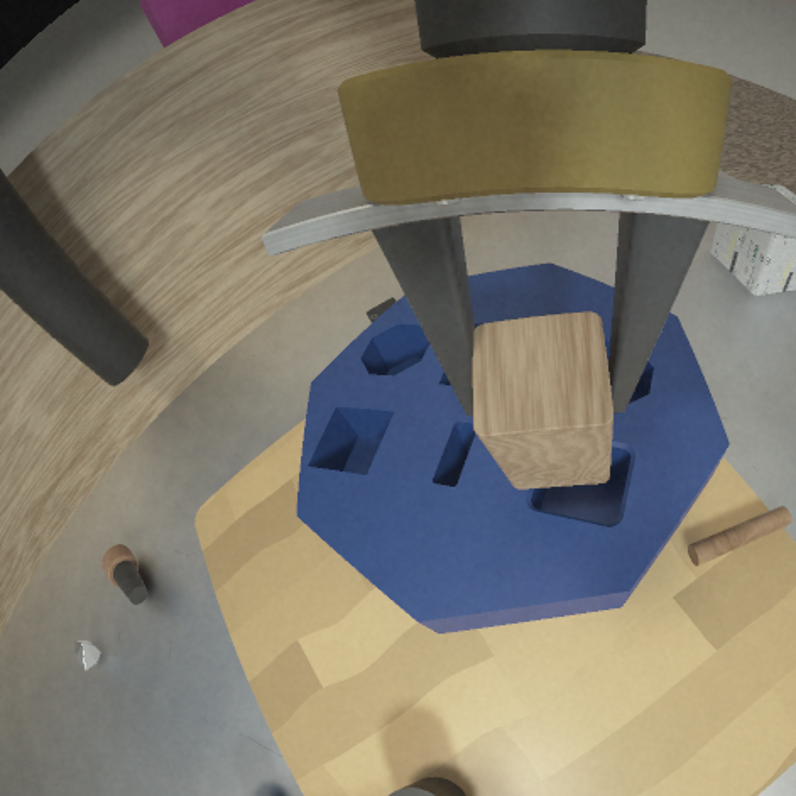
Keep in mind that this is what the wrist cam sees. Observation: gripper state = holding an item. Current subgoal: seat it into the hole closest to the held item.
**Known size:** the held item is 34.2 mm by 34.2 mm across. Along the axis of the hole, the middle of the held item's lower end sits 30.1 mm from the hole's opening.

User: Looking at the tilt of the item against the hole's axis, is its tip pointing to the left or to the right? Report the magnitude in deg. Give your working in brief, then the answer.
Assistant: Tip at [557, 440]
50 mm back along its center line: [539, 371]
If it were straight, that would be at [549, 341]
The difference has a component of 10.3 px to the left
At about 3.9 px/mm, that's 10.3 / 3.9 = 2.6 mm
Its back end leans asin(2.6 / 50) = 3° that way, so its tip points to the right
Answer: Right, 3 degrees

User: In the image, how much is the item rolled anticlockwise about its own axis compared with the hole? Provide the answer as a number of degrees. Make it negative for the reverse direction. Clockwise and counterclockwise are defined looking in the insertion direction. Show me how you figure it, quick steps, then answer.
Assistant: Across its tip, its midline runs from [510, 445] to [606, 437]
Matched to the hole, that would run from [511, 432] to [605, 450]
So it's rolled about 16° anticlockwise
Answer: 16

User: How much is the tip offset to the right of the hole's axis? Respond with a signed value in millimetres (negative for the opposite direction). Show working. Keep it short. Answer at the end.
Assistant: Tip at [557, 440], hole at [582, 475]
Gap along the axis ≈ 30.1 mm
Pushed straight in, it lands at [560, 479]
Its miss has a component of 21.3 px to the left
Scale that way ≈ 2.43 px/mm
Offset = 21.3 / 2.43 = 8.8 mm
Answer: -8.8

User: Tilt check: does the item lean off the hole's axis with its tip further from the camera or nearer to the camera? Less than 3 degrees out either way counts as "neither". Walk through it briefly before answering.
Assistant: If it were straight, the item would be seen about 33° from end-on
It's seen about 22° from end-on
Its back end leans 33 - 22 = 11° nearer to the camera, so its tip points further from the camera
Answer: Further

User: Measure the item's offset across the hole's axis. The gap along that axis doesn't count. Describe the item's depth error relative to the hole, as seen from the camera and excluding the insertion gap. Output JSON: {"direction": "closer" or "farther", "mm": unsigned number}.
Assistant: {"direction": "closer", "mm": 1.7}

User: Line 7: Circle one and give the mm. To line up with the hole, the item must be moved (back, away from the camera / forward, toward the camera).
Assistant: Back, away from the camera, 1.7 mm

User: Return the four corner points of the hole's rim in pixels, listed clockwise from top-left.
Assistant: [549, 432], [632, 448], [616, 524], [528, 505]

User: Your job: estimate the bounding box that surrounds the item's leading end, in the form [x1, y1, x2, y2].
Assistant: [508, 394, 610, 490]

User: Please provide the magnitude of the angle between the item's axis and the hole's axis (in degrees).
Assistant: 12 degrees
